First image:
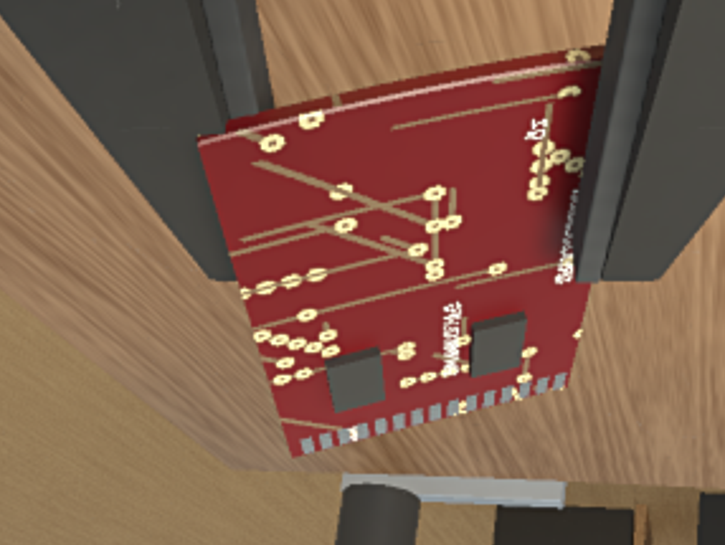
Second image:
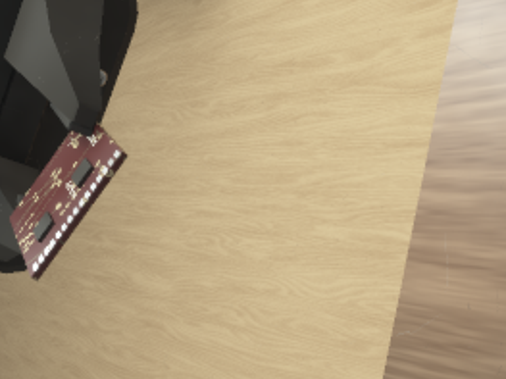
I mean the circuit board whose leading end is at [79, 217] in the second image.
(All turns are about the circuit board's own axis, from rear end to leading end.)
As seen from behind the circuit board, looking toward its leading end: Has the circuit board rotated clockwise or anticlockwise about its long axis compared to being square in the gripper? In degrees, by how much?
16.0 degrees anticlockwise
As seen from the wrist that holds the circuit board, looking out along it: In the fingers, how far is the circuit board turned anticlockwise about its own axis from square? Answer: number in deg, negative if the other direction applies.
16.0
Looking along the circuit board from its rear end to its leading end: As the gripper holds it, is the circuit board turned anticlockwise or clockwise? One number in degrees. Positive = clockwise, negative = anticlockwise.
-16.0
